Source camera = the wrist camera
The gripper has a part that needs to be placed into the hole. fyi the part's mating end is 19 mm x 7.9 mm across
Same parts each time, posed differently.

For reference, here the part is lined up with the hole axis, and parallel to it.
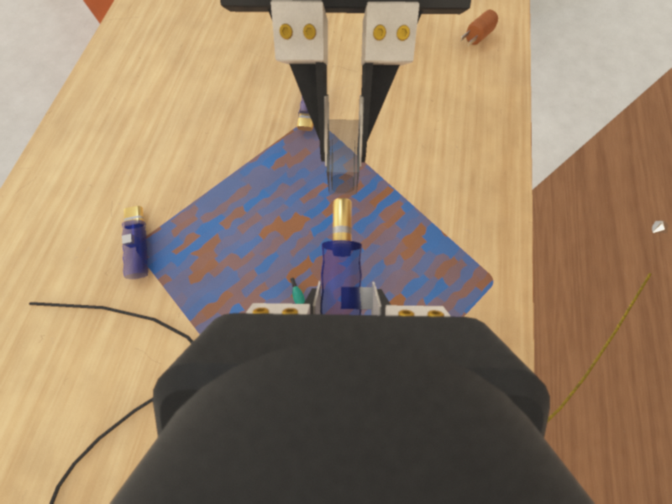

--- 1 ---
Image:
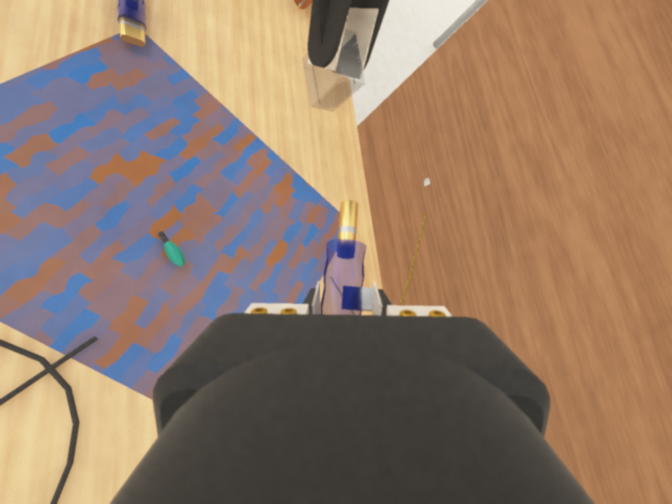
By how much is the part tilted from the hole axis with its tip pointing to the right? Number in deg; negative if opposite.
13

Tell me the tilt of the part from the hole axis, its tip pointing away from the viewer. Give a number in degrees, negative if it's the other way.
14

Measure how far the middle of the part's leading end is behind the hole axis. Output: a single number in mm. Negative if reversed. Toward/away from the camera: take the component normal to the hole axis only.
2

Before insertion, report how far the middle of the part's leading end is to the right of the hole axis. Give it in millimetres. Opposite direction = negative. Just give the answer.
-4

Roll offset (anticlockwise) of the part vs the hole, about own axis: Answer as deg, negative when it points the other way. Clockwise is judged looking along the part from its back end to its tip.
38

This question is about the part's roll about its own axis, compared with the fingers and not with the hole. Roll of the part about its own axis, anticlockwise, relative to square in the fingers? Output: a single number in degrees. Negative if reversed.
0
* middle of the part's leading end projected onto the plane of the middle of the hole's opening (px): [329, 99]
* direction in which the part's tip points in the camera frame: [0.08, -0.96, 0.27]

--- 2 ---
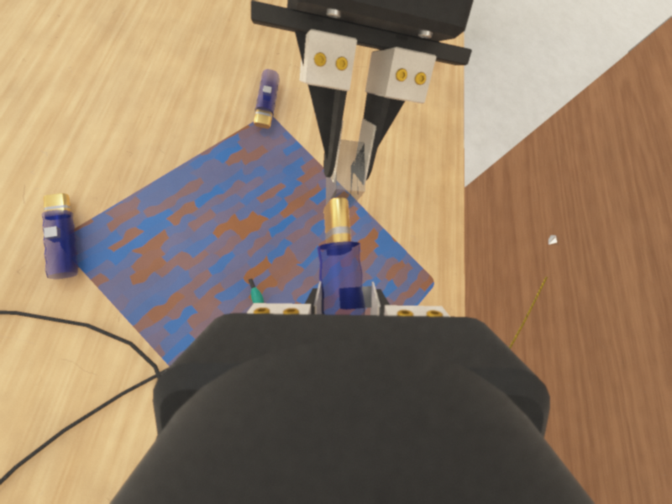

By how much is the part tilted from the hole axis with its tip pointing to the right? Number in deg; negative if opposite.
-4

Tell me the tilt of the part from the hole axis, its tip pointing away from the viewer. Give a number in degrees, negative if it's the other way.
-3

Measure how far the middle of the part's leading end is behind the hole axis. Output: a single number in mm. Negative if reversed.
-15

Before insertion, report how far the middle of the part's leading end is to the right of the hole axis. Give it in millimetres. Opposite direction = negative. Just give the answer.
-4

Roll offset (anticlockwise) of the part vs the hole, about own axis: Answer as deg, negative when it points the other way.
-2

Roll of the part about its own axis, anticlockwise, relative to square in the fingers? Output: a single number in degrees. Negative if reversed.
-16
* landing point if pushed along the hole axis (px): [335, 187]
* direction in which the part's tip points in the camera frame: [-0.07, -0.99, 0.12]

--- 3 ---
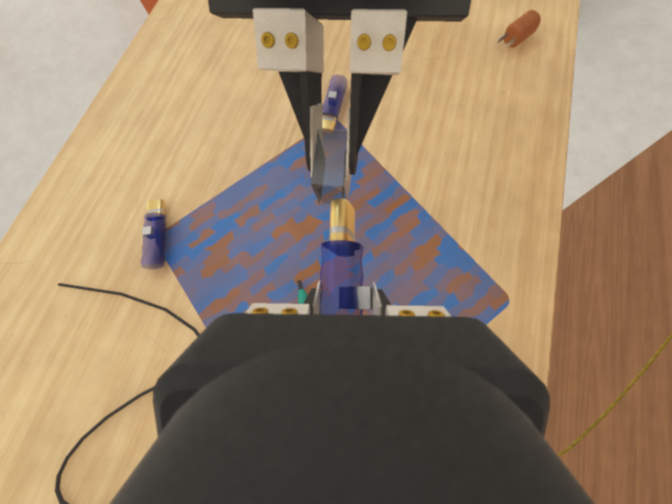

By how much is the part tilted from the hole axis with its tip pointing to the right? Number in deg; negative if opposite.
-5

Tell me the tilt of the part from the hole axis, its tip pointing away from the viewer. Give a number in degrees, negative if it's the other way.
1

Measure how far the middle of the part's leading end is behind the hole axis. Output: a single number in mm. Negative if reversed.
3

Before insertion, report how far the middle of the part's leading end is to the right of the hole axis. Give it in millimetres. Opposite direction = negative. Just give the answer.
6

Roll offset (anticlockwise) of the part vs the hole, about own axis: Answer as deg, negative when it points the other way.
11

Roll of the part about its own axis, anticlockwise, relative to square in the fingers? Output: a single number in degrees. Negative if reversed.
16
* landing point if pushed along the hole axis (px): [343, 200]
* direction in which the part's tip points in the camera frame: [0.02, -0.98, 0.19]

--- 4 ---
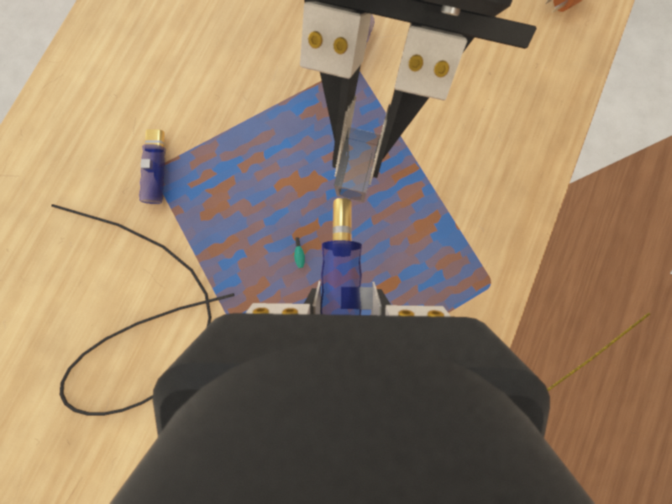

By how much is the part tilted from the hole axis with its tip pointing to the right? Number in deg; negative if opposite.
-12

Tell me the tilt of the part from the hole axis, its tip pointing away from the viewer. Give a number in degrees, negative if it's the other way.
12

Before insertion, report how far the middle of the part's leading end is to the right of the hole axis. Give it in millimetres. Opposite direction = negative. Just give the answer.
-2

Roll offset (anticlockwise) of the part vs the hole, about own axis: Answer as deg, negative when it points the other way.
0

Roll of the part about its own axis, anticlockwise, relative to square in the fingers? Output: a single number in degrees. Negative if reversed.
0
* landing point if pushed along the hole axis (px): [345, 193]
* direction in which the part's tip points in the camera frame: [0.02, -0.98, 0.19]

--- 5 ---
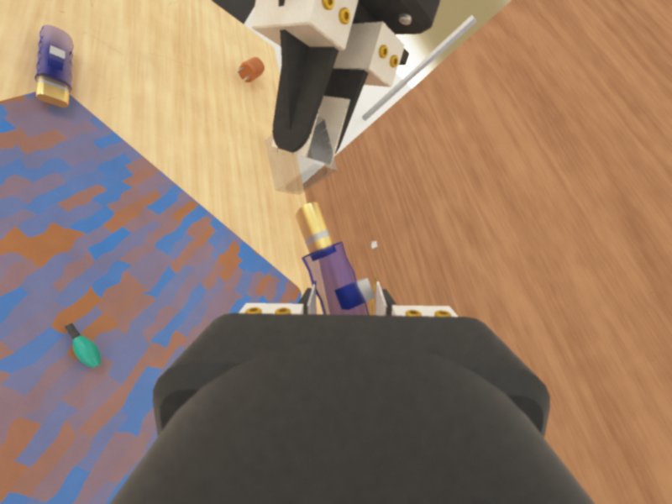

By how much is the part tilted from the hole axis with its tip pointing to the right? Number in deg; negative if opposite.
-8

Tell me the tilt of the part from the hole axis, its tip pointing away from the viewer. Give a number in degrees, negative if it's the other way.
-9

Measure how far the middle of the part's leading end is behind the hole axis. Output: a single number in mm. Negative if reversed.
3

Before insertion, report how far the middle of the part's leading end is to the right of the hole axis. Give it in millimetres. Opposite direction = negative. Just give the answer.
-3

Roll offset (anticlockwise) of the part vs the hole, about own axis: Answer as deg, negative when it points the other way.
33

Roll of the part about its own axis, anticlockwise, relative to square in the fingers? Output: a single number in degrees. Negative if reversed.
-20
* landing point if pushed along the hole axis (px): [300, 184]
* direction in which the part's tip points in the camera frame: [-0.36, -0.93, 0.01]

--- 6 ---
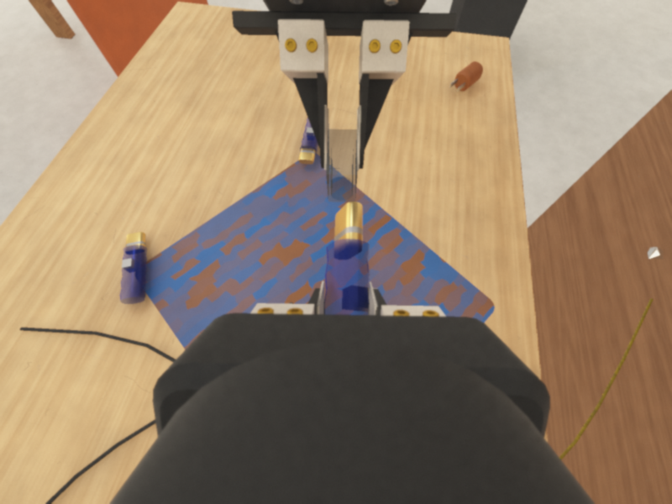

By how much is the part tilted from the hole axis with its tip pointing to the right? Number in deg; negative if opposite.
1

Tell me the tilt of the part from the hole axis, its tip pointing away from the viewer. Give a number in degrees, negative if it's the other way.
0

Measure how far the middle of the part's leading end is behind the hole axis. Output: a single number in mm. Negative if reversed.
2

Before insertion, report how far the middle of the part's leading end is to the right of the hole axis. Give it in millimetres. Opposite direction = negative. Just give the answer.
3

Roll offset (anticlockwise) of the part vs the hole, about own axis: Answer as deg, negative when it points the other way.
-25

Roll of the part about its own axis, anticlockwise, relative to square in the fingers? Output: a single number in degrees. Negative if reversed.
-25
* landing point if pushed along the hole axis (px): [348, 191]
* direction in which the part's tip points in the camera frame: [0.03, -0.94, 0.33]

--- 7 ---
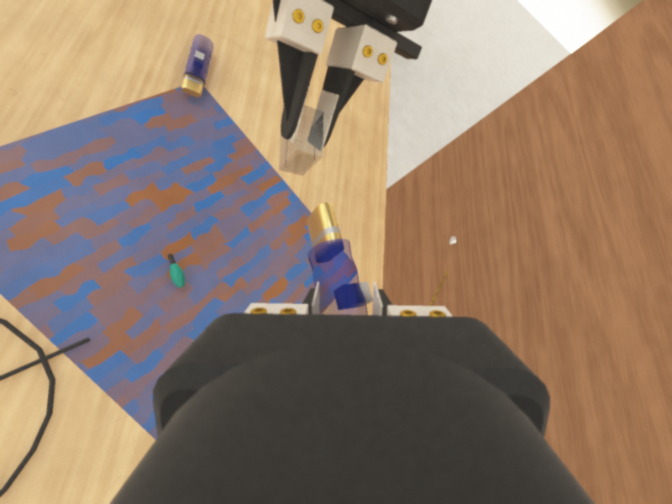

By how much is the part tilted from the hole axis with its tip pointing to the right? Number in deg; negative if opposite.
-13

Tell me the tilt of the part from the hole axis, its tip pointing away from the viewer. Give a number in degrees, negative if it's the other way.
10

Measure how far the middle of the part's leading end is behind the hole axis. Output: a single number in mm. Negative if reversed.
-9

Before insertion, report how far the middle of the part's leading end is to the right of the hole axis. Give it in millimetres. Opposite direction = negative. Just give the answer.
10

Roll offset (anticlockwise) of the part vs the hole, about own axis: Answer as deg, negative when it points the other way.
0

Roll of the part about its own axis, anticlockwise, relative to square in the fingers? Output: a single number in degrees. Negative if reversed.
-29
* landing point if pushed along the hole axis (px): [320, 156]
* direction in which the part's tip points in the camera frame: [-0.24, -0.92, 0.31]
